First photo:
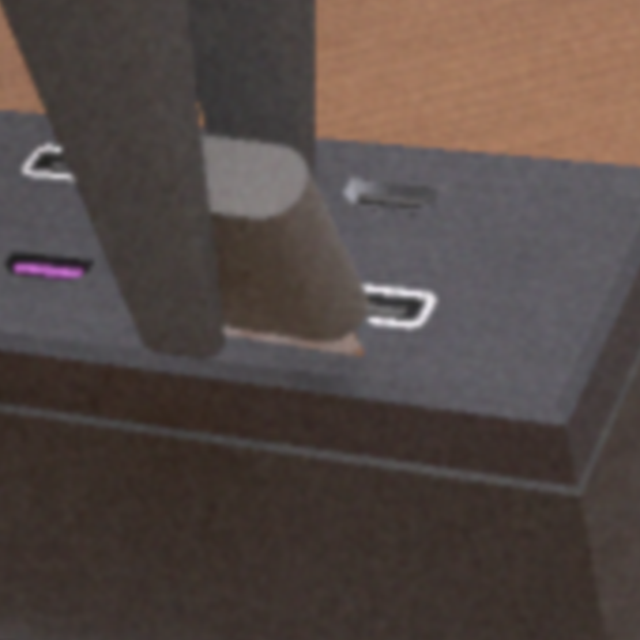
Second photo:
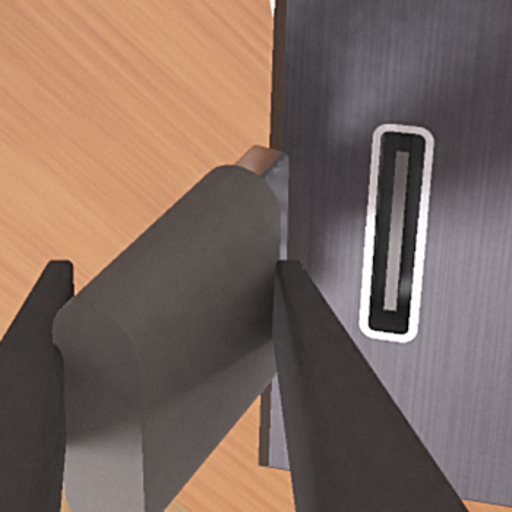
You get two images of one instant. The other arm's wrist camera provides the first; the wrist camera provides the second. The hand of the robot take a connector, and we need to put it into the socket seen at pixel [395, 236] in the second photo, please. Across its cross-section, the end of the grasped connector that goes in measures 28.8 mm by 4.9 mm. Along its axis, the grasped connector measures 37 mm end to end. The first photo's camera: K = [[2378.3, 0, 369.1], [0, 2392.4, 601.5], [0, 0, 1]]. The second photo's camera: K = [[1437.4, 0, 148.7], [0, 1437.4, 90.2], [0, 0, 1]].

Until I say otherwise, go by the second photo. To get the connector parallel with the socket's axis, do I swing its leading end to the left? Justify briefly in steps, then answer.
Leading end at (269,248)
30 mm back along its center line: (138,388)
If it were straight, that would be at (219,398)
The difference has a component of 82.7 px to the left
At about 9.49 px/mm, that's 82.7 / 9.49 = 8.7 mm
Its back end leans asin(8.7 / 30) = 17° that way, so its leading end points to the right
Answer: yes
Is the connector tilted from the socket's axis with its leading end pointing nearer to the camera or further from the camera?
nearer
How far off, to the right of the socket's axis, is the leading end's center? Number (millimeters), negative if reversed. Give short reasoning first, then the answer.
Leading end at (269,248), socket at (395,236)
Gap along the axis ≈ 7.7 mm
Pushed straight in, it lands at (280,217)
Its miss has a component of 116.4 px to the left
Scale that way ≈ 8.04 px/mm
Offset = 116.4 / 8.04 = 14.5 mm
Answer: -14.5
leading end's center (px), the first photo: (273,326)
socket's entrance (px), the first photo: (329,299)
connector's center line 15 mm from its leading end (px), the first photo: (241,267)
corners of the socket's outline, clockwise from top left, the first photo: (245,276), (430,298), (416,323), (230,301)
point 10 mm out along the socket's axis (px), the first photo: (315,245)
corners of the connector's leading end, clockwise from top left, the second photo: (252,142), (290,152), (285,348), (250,335)
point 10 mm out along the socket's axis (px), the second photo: (387,279)
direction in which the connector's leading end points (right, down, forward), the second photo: [0.53, -0.42, 0.74]
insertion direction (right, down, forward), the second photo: [0.25, -0.42, 0.87]
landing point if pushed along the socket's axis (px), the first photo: (285,367)
